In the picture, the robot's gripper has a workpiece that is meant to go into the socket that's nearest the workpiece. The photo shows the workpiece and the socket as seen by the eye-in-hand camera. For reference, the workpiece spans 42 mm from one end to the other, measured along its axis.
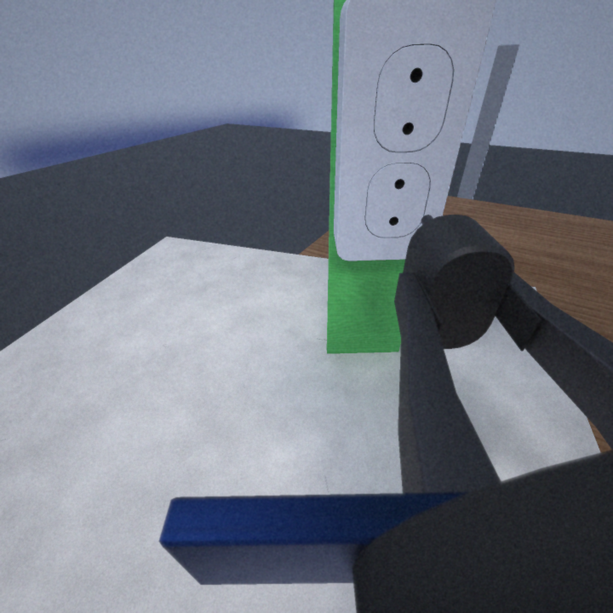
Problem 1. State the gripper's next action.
It's lined up and straight, so guide it straight in.
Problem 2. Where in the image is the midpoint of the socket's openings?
(396, 203)
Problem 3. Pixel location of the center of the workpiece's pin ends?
(421, 242)
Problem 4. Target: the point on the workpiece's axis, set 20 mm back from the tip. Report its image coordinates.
(438, 268)
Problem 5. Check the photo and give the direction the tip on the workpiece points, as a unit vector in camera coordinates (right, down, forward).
[0.00, -0.63, 0.78]
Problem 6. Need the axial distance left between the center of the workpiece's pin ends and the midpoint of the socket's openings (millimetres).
43 mm
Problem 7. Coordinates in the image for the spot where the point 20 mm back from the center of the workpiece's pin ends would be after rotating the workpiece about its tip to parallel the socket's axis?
(437, 268)
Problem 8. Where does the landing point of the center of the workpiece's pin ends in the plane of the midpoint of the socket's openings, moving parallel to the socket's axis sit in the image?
(396, 203)
